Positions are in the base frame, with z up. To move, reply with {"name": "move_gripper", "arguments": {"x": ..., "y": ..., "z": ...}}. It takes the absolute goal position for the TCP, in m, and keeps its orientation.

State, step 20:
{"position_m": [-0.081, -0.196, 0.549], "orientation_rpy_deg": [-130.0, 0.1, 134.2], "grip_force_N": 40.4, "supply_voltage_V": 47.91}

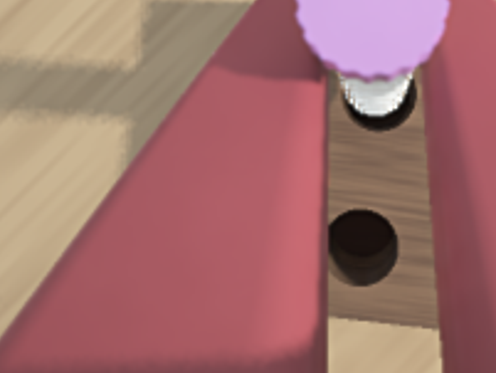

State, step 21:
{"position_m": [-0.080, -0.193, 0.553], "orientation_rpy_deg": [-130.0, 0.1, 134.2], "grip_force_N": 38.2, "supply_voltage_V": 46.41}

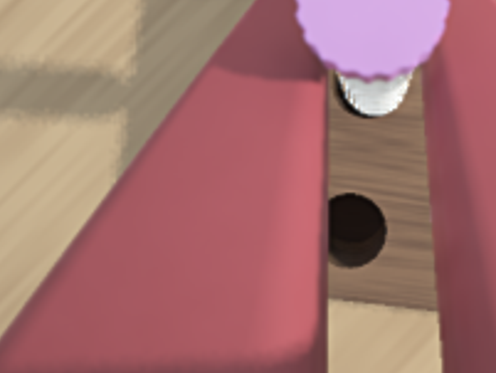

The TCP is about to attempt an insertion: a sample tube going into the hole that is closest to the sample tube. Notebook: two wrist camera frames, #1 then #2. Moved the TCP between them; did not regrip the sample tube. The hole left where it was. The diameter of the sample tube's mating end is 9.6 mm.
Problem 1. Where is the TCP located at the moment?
[-0.080, -0.193, 0.553]
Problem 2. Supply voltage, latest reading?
46.41 V
